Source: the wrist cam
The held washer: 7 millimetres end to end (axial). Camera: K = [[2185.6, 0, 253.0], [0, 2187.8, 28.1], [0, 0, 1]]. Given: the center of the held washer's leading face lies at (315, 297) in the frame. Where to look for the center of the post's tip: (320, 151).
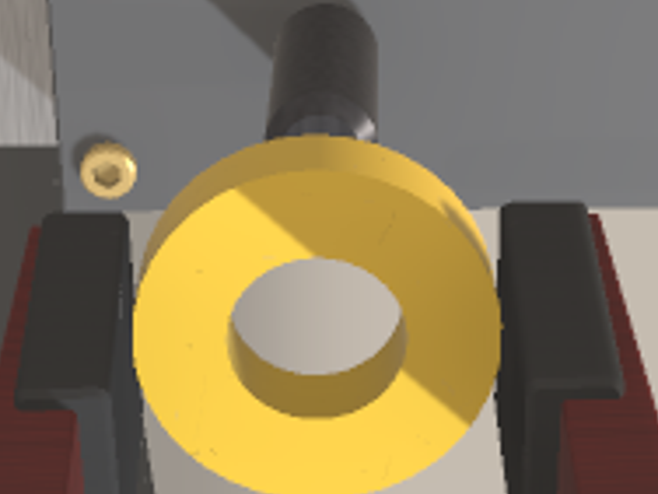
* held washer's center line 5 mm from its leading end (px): (316, 327)
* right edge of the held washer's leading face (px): (493, 305)
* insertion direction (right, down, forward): [0.05, -0.39, 0.92]
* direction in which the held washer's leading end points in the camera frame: [0.02, -0.34, 0.94]
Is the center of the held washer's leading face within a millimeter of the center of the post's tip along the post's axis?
no
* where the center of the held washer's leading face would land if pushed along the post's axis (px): (325, 121)
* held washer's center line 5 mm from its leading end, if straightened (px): (313, 330)
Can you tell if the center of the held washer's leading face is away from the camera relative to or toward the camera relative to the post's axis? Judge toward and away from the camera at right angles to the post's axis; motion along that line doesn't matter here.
toward
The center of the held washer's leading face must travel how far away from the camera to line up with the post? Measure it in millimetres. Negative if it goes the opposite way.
3.1
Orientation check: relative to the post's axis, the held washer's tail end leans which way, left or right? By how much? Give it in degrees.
right, 2°
